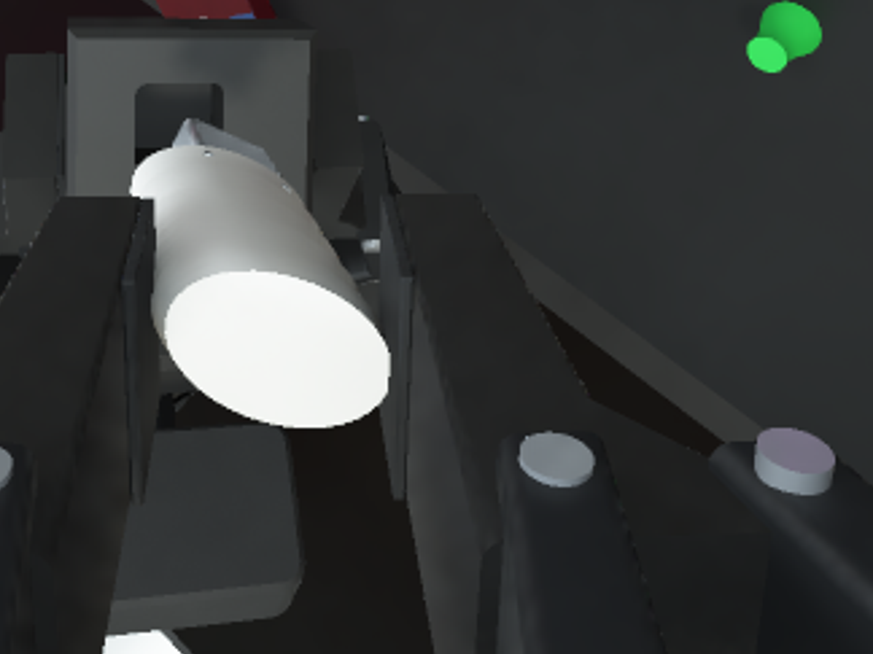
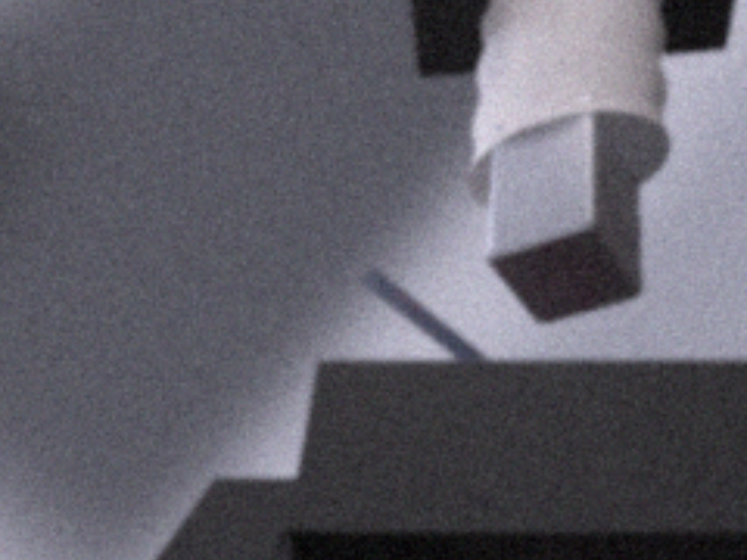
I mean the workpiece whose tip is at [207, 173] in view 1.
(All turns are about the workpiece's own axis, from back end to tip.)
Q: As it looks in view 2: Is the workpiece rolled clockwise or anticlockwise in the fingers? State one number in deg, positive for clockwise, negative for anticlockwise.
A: -27
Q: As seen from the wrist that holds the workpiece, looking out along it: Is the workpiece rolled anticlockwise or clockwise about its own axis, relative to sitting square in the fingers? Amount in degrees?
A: 27° clockwise
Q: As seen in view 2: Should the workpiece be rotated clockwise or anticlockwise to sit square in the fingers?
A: clockwise
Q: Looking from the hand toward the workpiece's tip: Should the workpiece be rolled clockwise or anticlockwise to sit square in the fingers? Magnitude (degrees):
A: 27° anticlockwise
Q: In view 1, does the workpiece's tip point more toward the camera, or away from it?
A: away
